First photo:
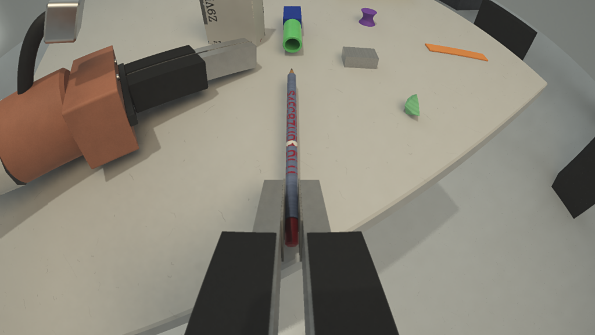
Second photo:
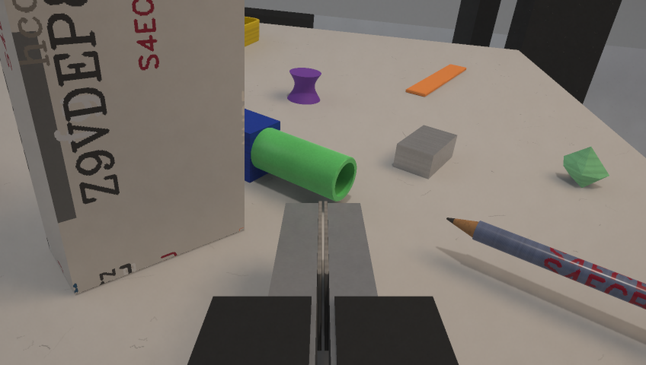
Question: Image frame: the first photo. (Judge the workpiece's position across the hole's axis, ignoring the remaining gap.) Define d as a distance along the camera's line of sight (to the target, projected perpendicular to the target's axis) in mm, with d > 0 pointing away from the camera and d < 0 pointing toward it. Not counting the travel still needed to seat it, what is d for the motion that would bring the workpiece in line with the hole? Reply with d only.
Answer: 1.2
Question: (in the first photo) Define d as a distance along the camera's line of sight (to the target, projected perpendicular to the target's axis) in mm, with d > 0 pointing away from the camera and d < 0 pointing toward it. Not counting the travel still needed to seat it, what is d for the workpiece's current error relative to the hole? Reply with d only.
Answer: -1.2
